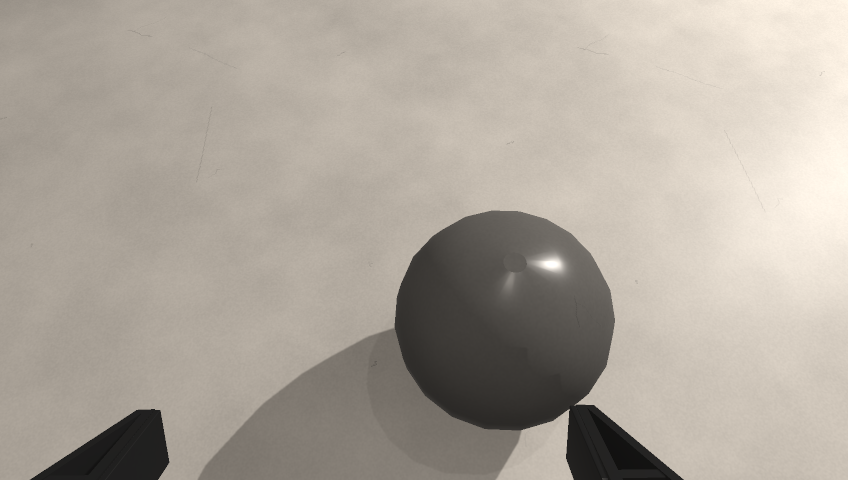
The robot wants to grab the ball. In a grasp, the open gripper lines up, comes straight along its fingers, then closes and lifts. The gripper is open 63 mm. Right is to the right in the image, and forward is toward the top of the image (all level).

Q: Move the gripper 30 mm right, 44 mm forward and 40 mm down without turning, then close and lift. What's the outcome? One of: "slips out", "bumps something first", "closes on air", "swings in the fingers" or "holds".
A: holds

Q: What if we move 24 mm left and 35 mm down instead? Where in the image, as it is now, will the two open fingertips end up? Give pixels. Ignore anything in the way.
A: [120, 478] and [420, 475]

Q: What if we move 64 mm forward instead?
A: [239, 137] and [526, 133]

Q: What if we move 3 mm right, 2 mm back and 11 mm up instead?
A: [150, 428] and [608, 424]

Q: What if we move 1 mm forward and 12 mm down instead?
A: [193, 449] and [552, 445]

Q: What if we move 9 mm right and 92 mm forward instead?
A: [296, 53] and [551, 49]
